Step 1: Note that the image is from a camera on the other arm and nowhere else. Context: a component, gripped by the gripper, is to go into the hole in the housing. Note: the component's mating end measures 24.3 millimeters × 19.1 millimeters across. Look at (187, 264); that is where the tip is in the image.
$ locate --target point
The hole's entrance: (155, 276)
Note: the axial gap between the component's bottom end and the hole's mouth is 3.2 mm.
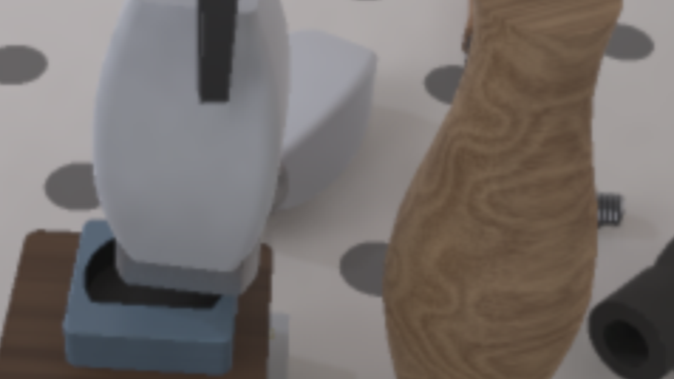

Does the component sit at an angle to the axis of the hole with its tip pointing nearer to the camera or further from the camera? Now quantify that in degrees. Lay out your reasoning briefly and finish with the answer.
If it were straight, the component would be seen about 45° from end-on
It's seen about 49° from end-on
Its back end leans 49 - 45 = 4° further from the camera, so its tip points nearer to the camera
Final answer: nearer, 4 degrees
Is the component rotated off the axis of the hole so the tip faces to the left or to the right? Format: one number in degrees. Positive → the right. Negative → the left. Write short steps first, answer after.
Tip at (187, 264)
30 mm back along its center line: (193, 120)
If it were straight, that would be at (187, 127)
The difference has a component of 5.8 px to the right
At about 6.39 px/mm, that's 5.8 / 6.39 = 0.9 mm
Its back end leans asin(0.9 / 30) = 2° that way, so its tip points to the left
Final answer: -2
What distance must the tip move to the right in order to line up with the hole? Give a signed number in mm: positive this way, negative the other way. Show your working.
Tip at (187, 264), hole at (155, 276)
Gap along the axis ≈ 3.2 mm
Pushed straight in, it lands at (187, 277)
Its miss has a component of 31.9 px to the right
Scale that way ≈ 5.8 px/mm
Offset = 31.9 / 5.8 = 5.5 mm
Final answer: -5.5
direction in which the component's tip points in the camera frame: [-0.06, 0.76, 0.65]
